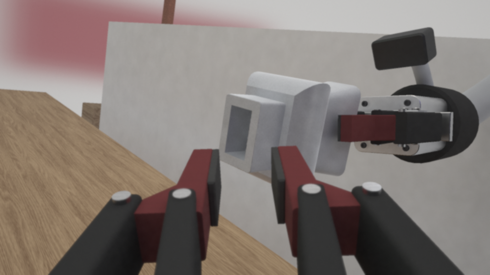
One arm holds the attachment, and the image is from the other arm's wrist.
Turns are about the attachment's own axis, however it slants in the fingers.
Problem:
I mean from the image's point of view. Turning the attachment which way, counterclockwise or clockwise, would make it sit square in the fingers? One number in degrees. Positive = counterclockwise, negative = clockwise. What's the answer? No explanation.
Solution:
11.9

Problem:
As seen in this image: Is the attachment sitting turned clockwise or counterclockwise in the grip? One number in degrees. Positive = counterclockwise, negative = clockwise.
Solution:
-11.9

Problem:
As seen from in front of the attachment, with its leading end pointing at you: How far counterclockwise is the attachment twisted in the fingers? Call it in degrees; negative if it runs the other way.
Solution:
-11.9

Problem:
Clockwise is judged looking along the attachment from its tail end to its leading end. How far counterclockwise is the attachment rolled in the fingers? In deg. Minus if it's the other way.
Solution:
11.9
